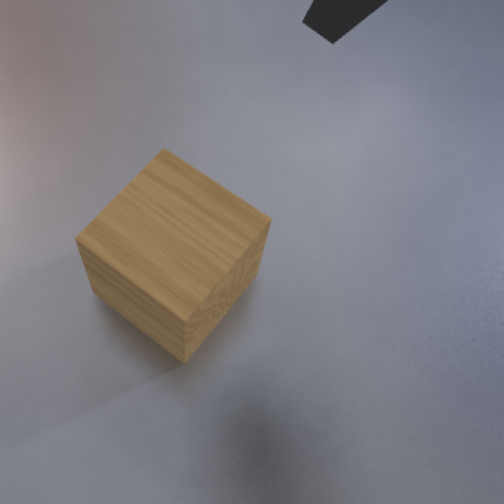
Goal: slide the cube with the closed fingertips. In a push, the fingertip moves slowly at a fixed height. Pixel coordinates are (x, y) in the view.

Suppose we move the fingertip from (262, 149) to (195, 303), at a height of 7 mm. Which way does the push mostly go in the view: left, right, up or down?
down

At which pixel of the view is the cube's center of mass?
(174, 259)

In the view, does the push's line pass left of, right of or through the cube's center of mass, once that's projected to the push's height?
Right of it

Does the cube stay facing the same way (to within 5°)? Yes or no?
No
